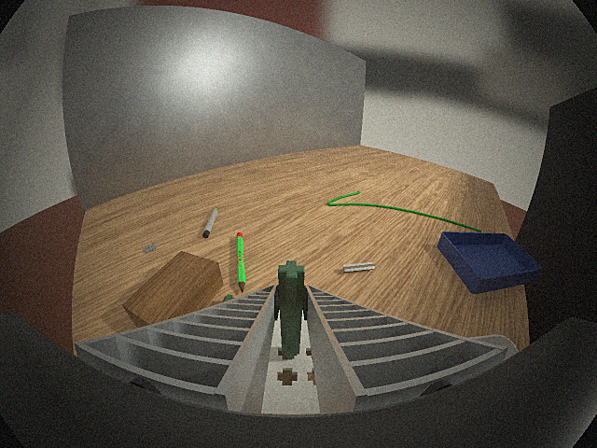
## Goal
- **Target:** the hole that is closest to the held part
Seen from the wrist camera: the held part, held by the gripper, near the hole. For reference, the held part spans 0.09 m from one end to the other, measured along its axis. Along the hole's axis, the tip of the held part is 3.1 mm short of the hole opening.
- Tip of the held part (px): (290, 351)
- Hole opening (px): (287, 351)
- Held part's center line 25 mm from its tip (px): (290, 335)
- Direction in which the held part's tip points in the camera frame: [-0.03, 0.88, 0.48]
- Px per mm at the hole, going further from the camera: 1.0
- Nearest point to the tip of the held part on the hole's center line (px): (287, 349)
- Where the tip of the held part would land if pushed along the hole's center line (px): (290, 353)
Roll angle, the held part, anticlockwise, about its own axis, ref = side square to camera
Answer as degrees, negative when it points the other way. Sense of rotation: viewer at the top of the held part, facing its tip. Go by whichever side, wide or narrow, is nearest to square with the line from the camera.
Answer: 0.0
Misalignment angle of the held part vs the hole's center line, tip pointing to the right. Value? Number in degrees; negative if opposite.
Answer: 0.0
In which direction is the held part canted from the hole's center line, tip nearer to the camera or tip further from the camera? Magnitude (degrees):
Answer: 0.0°
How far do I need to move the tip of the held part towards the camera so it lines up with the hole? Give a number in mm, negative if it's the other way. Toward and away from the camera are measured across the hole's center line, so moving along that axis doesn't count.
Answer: -2
